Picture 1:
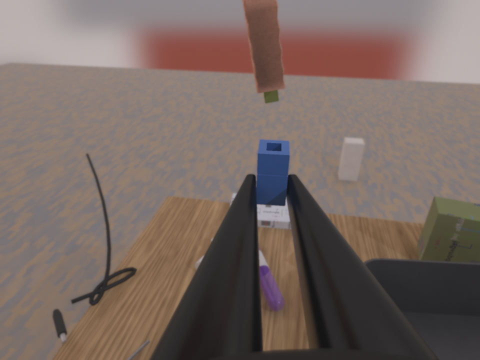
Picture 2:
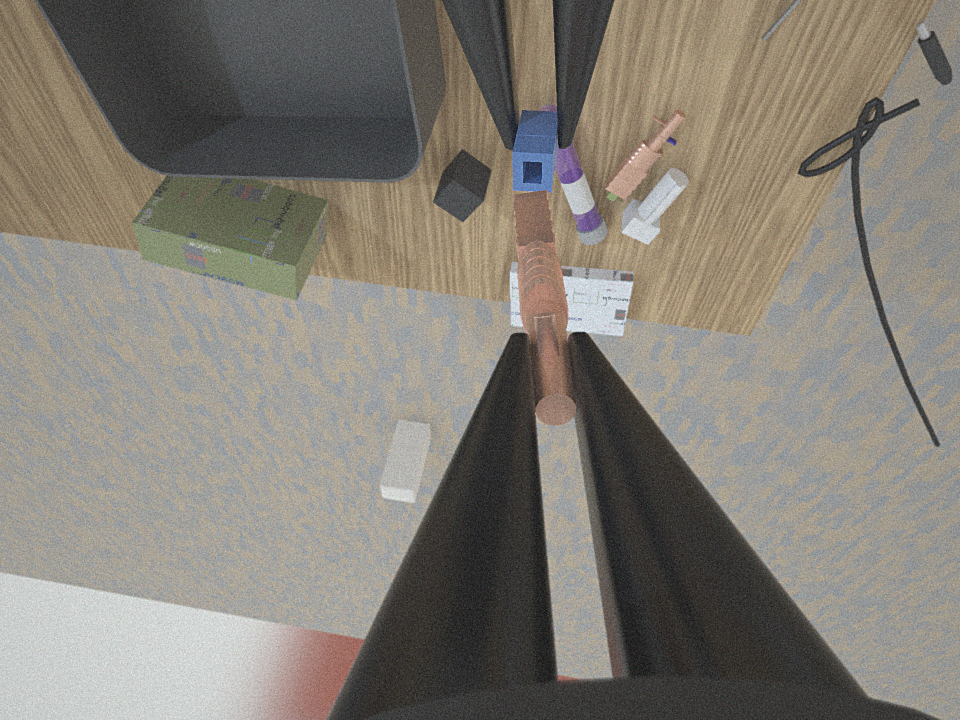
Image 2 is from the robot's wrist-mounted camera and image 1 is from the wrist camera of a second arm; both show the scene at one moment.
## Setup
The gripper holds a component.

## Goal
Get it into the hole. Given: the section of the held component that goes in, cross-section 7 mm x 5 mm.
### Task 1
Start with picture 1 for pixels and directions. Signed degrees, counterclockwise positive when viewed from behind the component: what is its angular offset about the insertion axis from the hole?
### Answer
+8
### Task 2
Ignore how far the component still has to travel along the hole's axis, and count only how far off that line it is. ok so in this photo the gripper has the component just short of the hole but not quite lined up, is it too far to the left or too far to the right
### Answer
too far to the left
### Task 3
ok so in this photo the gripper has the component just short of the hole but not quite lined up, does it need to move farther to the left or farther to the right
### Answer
farther to the right
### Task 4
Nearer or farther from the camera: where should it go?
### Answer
farther
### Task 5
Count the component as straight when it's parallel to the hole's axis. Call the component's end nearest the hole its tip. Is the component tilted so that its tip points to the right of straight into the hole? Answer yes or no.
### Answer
yes
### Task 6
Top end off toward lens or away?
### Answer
toward
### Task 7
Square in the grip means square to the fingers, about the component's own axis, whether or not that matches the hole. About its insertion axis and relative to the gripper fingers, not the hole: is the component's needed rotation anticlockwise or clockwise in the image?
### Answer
clockwise
